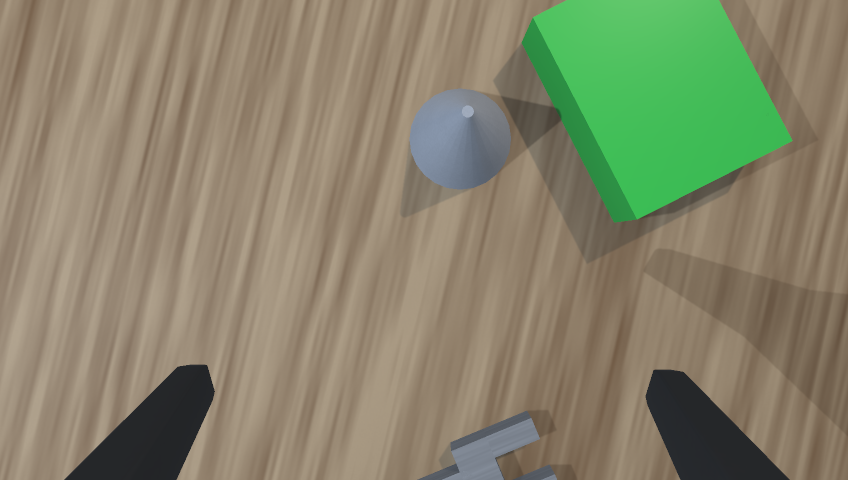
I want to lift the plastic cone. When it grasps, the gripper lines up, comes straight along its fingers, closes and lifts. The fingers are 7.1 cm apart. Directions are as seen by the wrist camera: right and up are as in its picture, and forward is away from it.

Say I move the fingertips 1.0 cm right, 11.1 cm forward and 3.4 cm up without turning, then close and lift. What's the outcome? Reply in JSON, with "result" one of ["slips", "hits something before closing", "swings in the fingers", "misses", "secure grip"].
{"result": "misses"}

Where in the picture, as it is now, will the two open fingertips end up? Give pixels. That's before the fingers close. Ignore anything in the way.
(360, 209) and (542, 211)
